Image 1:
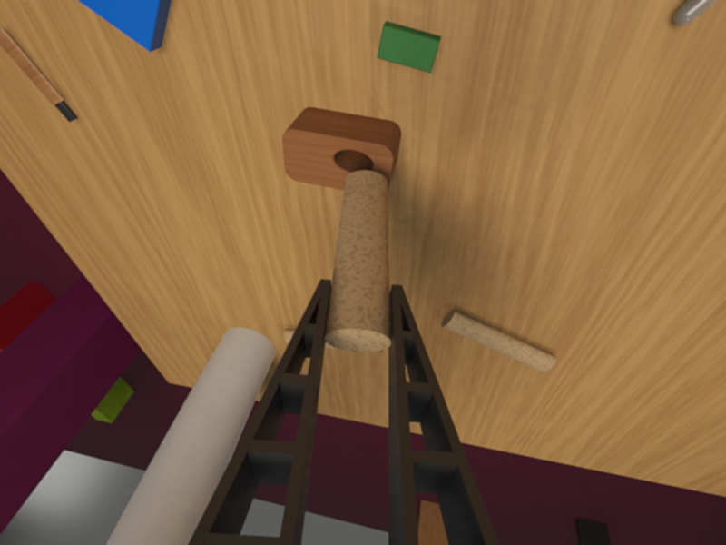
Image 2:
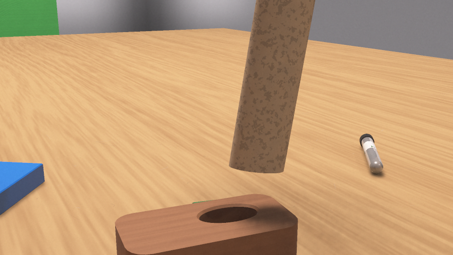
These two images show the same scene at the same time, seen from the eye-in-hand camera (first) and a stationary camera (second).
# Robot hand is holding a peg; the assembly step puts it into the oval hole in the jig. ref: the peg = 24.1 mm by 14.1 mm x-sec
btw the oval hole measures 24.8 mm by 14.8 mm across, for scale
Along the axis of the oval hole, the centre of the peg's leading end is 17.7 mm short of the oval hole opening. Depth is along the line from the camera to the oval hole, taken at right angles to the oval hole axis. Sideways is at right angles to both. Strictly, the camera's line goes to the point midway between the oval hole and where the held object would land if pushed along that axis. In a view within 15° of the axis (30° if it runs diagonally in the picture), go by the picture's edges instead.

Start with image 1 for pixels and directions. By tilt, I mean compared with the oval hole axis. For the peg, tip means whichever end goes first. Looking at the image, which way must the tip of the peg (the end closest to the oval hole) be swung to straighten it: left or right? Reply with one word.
right

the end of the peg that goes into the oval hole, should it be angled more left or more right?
right

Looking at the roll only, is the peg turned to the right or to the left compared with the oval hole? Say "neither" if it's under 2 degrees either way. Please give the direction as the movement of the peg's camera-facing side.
neither

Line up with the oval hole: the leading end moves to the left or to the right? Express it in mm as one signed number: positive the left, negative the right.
+11.7

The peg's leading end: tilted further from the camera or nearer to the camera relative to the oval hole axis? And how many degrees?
5 degrees further
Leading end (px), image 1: (366, 181)
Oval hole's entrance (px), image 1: (353, 162)
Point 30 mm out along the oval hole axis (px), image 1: (340, 189)
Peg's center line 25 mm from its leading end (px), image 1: (365, 206)
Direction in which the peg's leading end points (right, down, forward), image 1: [0.03, -0.70, 0.71]
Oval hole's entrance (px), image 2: (228, 212)
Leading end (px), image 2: (256, 168)
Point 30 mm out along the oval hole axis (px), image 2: (228, 142)
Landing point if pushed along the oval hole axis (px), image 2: (255, 208)
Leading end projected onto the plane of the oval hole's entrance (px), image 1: (372, 166)

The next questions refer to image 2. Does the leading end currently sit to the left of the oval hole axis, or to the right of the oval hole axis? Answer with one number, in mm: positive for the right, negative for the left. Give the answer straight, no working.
+11.2

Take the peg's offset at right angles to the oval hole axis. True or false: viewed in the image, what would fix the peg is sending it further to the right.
False
